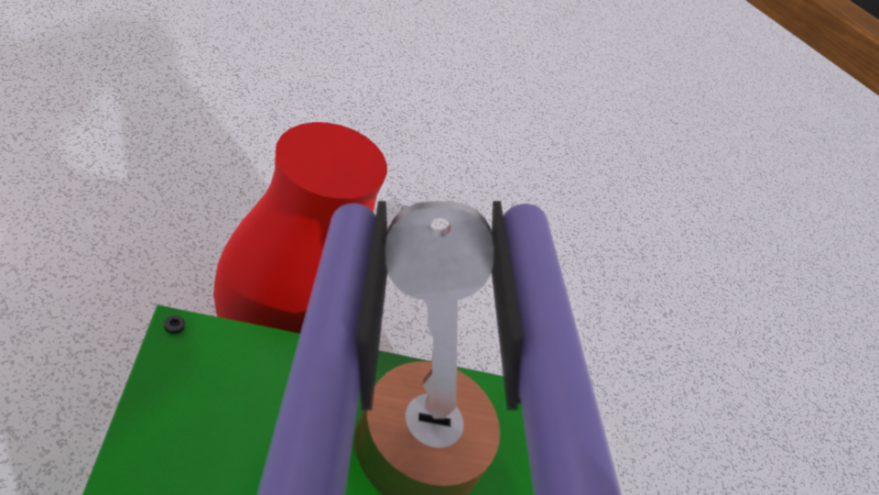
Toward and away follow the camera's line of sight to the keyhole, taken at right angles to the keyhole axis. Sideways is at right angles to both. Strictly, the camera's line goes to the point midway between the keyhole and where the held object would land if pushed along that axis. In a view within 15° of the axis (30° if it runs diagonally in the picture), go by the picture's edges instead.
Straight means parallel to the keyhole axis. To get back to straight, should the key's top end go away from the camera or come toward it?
Toward
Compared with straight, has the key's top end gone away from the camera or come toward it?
Away
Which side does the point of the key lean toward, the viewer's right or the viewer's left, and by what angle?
The viewer's right, 22°
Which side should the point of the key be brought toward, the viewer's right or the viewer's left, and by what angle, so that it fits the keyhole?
The viewer's left, 22°
